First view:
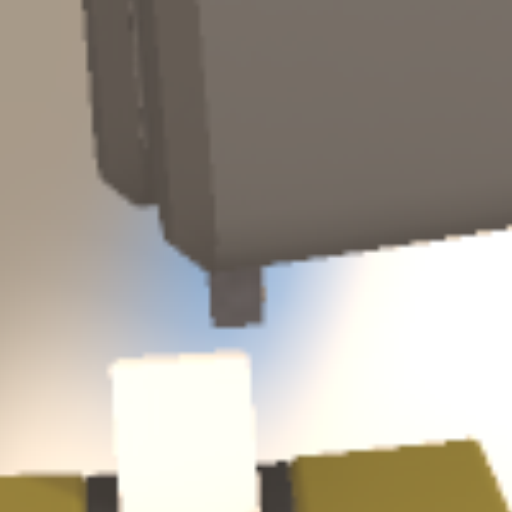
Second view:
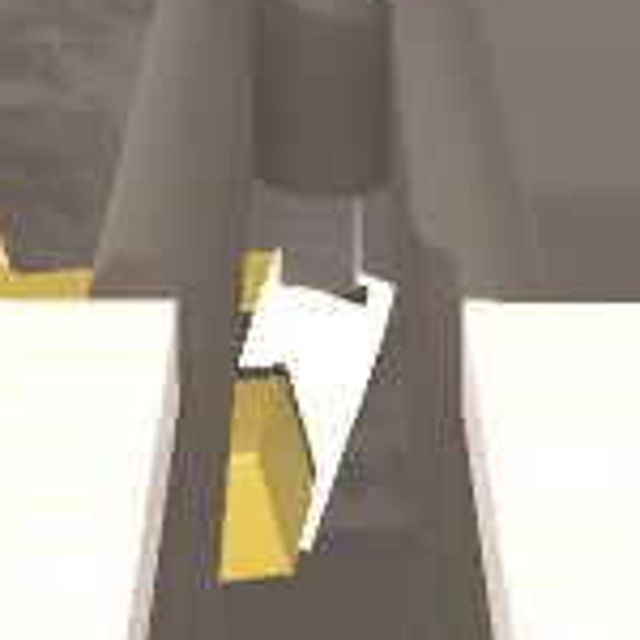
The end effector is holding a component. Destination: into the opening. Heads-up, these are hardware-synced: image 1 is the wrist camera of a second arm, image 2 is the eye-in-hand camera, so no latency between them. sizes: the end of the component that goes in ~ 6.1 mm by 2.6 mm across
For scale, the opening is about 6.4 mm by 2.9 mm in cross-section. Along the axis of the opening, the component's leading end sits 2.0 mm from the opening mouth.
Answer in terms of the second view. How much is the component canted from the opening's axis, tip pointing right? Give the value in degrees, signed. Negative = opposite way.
16

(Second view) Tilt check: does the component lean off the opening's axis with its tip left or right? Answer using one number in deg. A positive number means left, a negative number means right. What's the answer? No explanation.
-16

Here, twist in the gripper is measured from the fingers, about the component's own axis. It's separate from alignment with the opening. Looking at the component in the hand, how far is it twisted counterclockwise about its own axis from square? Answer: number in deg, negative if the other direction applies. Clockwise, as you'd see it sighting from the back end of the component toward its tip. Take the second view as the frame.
-15

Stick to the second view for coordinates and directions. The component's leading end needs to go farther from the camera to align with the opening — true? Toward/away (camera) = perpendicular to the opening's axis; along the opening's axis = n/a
yes

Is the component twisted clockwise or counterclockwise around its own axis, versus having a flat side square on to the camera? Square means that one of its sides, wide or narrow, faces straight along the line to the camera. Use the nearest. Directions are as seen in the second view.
clockwise
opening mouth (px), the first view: [179, 356]
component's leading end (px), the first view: [239, 313]
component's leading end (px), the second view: [320, 281]
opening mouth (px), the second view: [331, 284]
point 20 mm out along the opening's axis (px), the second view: [400, 74]
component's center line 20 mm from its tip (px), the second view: [320, 49]
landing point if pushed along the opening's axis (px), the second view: [313, 302]
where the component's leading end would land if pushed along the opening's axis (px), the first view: [242, 350]

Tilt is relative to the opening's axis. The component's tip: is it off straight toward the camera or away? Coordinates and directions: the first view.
Away, by 16°.

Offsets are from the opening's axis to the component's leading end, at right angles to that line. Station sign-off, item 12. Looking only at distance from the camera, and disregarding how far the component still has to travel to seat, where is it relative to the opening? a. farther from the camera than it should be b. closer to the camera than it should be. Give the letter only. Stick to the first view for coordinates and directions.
b
